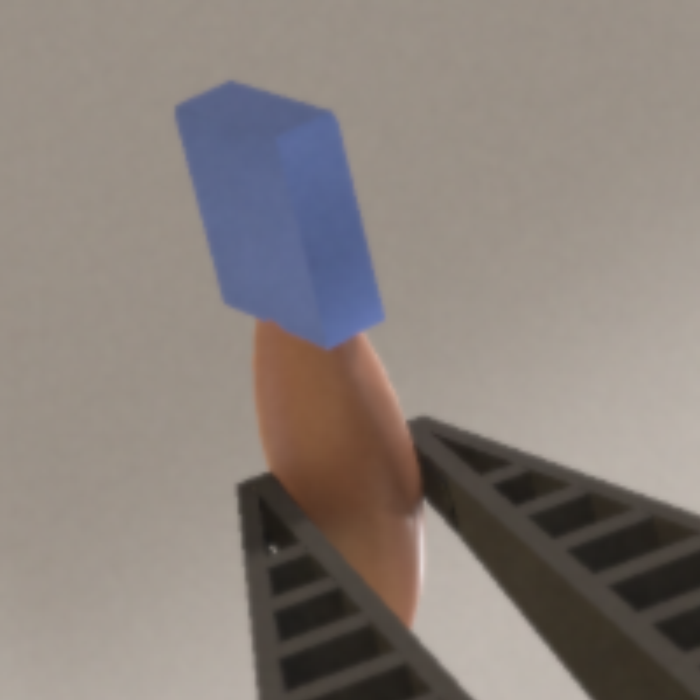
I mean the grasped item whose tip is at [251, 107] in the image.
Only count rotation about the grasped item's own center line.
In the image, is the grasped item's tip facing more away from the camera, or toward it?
toward
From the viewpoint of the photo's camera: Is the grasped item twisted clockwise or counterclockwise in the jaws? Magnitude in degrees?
counterclockwise, 15.9°
